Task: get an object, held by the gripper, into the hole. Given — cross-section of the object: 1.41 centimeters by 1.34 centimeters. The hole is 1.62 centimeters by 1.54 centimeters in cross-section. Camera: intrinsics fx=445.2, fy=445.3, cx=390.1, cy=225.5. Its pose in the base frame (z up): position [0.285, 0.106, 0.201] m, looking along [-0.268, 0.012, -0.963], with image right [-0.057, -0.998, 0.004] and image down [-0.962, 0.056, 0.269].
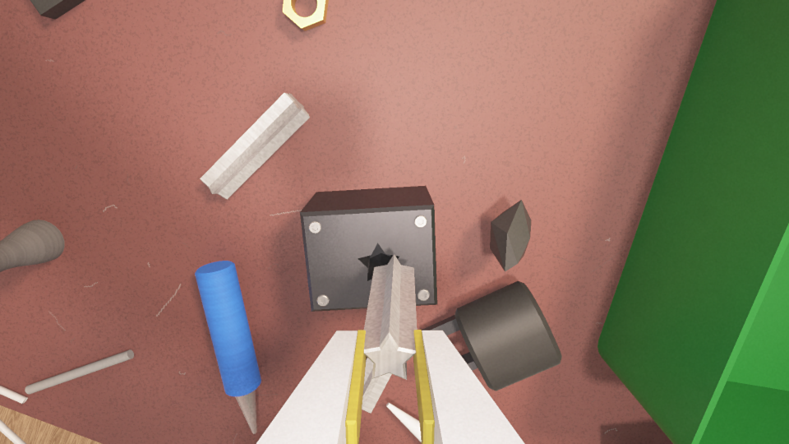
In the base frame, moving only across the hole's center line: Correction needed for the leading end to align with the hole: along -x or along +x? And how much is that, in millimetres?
-x, 0.3 mm
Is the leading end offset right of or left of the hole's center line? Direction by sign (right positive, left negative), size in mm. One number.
+5.6
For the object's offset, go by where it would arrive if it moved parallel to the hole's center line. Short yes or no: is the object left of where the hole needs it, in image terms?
No
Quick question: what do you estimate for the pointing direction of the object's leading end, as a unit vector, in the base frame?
[0.03, -0.04, -1.00]
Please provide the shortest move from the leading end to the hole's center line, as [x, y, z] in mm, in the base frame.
[-0.3, 5.6, 0.0]
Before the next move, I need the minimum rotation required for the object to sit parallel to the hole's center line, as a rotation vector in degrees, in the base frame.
[2, 2, 0]
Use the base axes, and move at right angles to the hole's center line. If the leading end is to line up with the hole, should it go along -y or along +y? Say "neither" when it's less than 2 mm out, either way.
+y
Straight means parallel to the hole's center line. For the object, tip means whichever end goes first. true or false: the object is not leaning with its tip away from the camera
true
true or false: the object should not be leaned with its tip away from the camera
false
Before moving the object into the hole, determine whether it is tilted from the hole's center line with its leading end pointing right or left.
right
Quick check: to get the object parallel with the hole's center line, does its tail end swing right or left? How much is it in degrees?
right, 2 degrees
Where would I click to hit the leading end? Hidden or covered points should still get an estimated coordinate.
[394, 272]
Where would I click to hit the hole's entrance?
[379, 263]
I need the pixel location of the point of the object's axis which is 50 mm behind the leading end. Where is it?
[389, 352]
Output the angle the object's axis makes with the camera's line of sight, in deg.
24 degrees
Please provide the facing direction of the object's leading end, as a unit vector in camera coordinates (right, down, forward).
[0.03, -0.30, 0.95]
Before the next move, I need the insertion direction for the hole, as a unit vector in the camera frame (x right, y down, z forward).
[0.00, -0.27, 0.96]
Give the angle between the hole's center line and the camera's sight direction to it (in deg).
20 degrees
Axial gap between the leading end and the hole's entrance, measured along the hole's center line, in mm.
10.7 mm
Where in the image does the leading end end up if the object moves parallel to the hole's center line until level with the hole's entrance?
[393, 262]
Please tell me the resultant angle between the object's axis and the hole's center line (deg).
3 degrees
